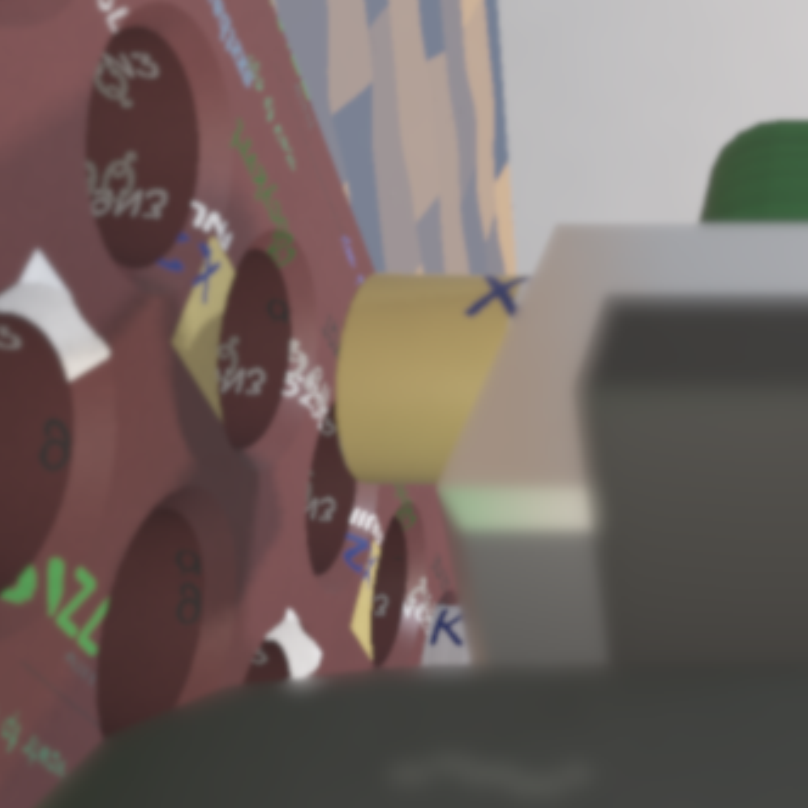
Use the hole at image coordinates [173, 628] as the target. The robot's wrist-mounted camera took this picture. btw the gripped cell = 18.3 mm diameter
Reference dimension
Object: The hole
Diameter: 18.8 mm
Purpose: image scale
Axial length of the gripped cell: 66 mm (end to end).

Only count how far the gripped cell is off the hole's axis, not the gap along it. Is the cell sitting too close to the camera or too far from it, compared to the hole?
Too far
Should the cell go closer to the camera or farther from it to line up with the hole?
Closer
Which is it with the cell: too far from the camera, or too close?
Too far from the camera, 3.8 mm.
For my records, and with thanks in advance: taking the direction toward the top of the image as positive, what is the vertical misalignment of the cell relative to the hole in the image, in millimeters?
+21.0 mm
